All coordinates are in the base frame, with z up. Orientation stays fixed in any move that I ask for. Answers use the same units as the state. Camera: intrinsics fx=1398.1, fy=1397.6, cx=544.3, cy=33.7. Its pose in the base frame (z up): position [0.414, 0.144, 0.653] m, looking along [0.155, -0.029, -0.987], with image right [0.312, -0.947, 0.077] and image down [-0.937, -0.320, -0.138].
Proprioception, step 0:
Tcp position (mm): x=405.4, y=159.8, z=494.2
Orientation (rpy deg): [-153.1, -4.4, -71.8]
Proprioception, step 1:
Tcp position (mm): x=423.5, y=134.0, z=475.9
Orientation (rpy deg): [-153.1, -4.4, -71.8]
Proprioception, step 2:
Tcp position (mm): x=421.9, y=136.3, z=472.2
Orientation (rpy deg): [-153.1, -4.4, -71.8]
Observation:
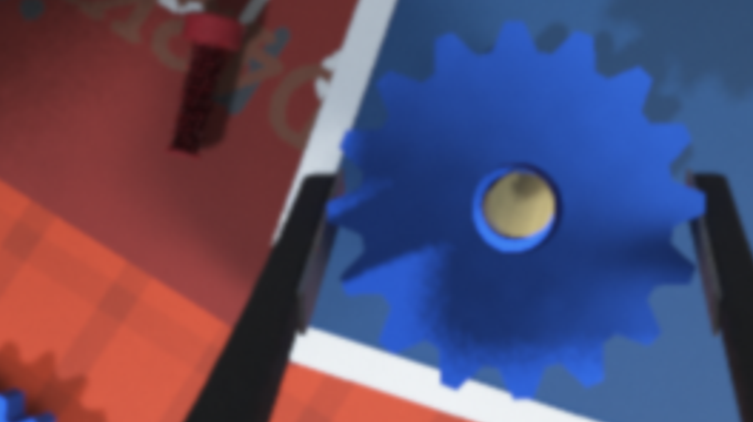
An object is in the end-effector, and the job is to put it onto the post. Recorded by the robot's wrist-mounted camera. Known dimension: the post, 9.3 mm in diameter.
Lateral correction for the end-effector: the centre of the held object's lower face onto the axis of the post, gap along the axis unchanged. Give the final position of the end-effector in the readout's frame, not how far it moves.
x=423.8, y=134.0, z=472.2
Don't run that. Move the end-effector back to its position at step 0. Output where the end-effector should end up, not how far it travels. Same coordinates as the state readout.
x=405.4, y=159.8, z=494.2
